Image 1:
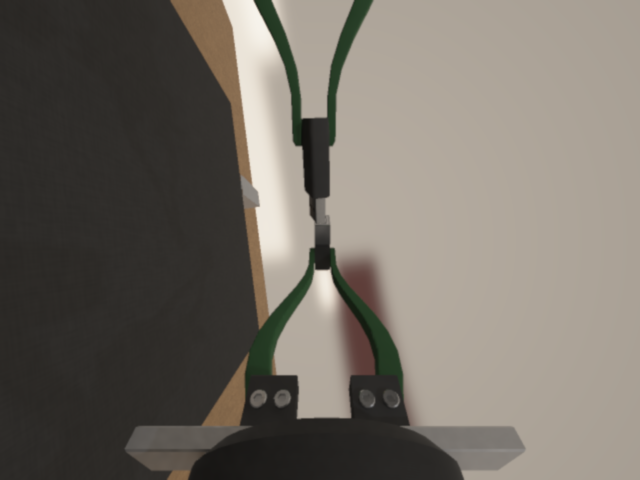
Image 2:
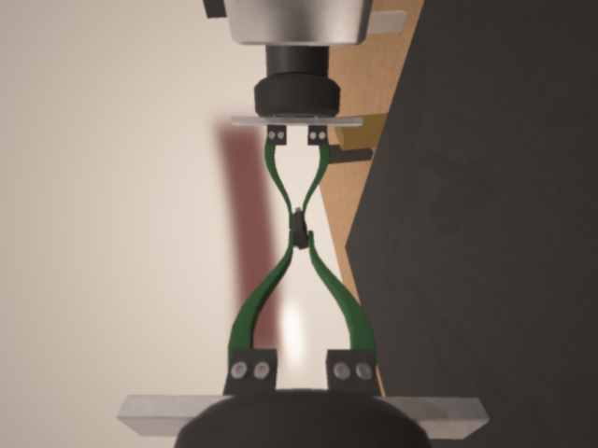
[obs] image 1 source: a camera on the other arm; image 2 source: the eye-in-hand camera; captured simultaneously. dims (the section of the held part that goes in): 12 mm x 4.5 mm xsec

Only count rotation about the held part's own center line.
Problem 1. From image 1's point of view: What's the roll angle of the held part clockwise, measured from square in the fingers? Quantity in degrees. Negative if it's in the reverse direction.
-17
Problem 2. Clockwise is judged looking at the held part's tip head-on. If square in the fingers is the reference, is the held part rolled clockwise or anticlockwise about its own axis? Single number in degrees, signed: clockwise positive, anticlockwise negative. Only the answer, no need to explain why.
+17
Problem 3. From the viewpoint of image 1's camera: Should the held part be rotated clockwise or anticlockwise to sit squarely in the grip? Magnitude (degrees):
Clockwise, 17°
